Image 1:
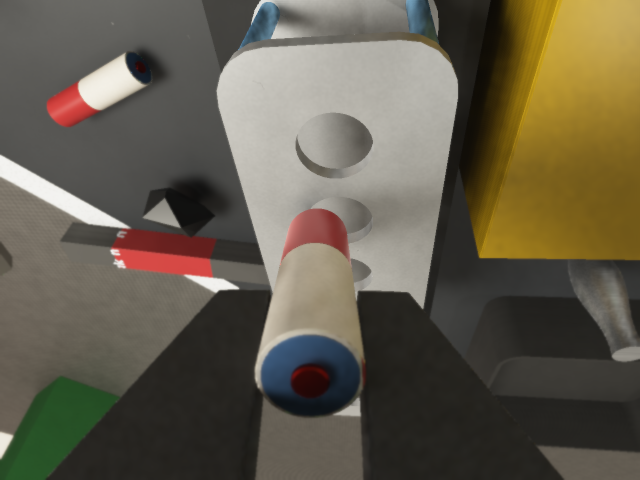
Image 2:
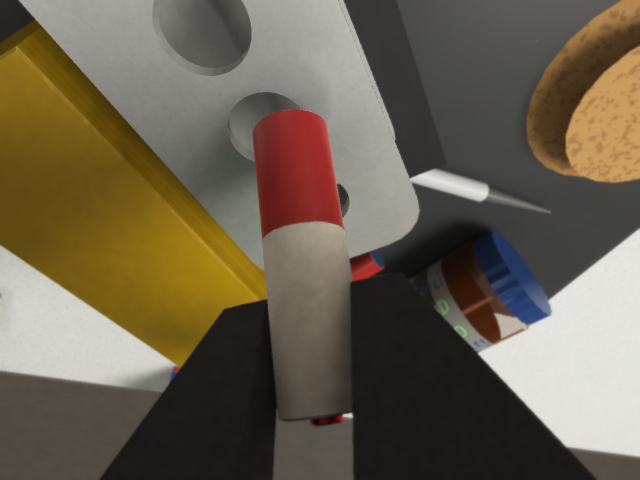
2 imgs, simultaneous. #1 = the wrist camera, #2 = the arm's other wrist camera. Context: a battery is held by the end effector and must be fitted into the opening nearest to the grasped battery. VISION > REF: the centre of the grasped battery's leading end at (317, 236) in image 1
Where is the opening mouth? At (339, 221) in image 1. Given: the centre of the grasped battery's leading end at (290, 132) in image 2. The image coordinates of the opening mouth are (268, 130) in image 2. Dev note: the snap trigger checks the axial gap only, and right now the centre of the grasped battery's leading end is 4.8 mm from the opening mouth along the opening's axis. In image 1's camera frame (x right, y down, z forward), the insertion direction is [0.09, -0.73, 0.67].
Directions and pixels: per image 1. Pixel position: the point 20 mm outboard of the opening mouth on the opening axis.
(334, 287)
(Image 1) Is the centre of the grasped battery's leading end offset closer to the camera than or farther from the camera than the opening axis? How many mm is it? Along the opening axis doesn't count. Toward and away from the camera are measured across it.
Farther, 0.9 mm
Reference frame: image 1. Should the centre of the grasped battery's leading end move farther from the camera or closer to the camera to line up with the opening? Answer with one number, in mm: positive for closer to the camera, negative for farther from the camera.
0.9
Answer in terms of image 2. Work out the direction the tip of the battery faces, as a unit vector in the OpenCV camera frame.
[-0.13, -0.93, 0.34]
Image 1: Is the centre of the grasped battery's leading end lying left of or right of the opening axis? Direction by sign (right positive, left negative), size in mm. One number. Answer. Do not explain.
-5.1
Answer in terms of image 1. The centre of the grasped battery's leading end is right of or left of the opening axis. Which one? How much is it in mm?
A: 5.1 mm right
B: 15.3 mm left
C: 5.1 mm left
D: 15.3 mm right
C
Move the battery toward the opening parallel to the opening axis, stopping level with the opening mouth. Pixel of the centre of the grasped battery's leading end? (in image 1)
(319, 222)
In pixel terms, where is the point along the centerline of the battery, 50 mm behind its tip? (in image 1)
(310, 377)
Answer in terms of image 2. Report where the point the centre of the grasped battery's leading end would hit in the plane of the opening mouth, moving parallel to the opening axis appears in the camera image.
(290, 119)
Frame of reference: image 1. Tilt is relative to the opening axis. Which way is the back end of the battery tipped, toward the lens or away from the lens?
Toward the lens
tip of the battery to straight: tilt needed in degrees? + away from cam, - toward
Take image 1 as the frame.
-26°
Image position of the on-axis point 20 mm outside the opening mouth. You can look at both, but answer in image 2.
(263, 192)
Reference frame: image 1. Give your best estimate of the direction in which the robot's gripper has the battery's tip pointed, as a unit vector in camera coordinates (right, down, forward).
[0.01, -0.37, 0.93]
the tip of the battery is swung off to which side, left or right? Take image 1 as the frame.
left
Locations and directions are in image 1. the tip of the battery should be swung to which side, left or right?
right
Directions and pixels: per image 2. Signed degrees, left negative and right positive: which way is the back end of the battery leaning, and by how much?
+8°
